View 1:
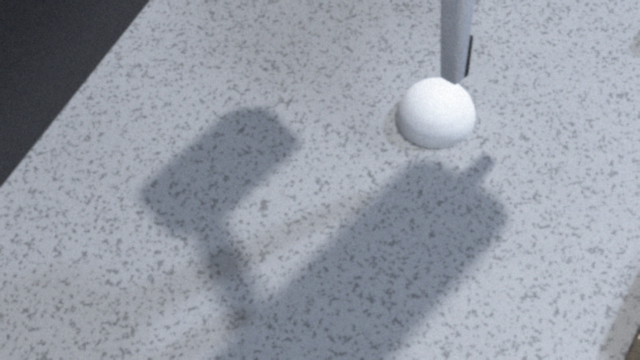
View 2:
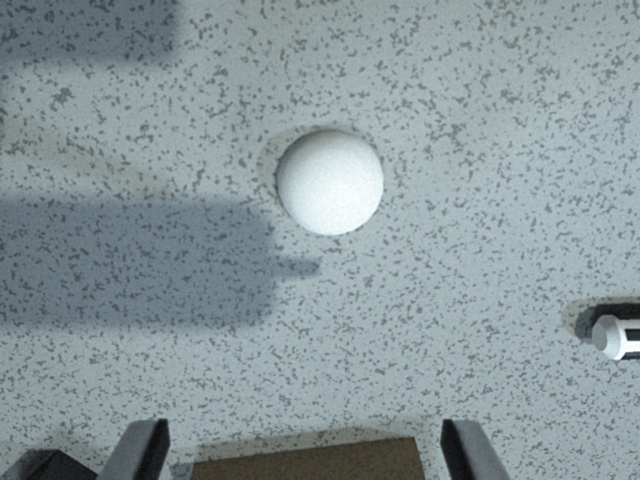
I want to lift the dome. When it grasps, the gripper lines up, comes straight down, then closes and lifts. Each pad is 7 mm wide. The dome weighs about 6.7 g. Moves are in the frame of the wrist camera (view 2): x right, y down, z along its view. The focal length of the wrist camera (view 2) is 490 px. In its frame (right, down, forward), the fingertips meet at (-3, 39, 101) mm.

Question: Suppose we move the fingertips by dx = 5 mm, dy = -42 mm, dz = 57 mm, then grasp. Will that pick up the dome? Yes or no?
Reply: No

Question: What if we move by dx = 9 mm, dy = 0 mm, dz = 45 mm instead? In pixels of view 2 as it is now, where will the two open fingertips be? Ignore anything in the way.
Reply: (244, 371) and (432, 372)
